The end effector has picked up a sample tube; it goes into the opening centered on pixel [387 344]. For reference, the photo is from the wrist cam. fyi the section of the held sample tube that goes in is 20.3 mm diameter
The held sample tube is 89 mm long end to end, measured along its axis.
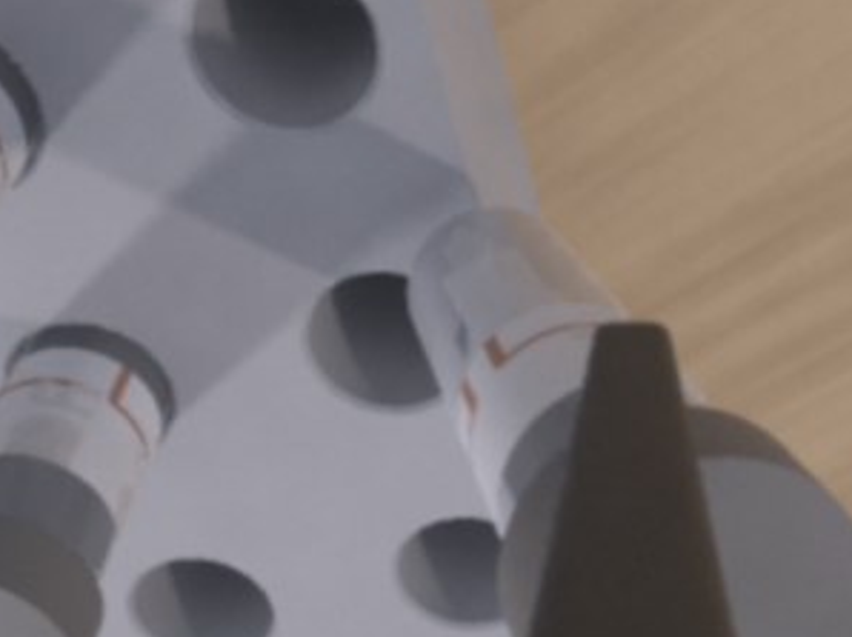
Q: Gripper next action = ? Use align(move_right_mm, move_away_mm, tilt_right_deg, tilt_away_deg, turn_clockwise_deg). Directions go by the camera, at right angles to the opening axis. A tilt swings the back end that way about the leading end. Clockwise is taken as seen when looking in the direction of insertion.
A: align(-11.4, 17.6, -10, 19, 0)
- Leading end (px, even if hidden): [492, 289]
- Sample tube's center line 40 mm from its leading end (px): [558, 395]
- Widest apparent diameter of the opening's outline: 163 px
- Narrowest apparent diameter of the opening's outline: 132 px
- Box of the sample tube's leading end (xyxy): [416, 213, 567, 362]
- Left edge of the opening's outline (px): [306, 328]
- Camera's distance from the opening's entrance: 20.0 cm
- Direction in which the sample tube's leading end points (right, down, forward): [-0.24, -0.37, 0.90]
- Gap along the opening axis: 10.1 mm
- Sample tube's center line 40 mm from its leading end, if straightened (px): [463, 501]
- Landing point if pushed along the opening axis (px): [498, 247]
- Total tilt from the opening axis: 21°
